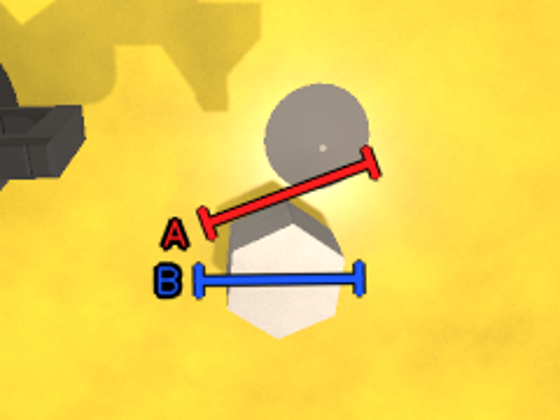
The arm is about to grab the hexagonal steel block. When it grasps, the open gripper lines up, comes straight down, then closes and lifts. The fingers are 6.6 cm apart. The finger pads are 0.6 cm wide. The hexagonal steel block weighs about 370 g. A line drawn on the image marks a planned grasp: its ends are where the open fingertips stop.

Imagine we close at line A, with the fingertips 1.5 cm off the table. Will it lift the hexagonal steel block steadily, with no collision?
No
